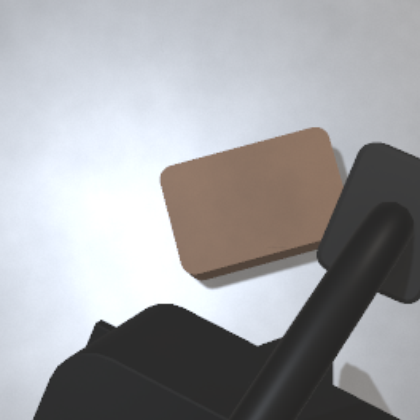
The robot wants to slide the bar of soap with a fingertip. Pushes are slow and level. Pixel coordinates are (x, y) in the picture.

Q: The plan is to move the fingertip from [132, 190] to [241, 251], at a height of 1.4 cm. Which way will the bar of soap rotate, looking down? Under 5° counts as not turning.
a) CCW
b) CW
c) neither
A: a
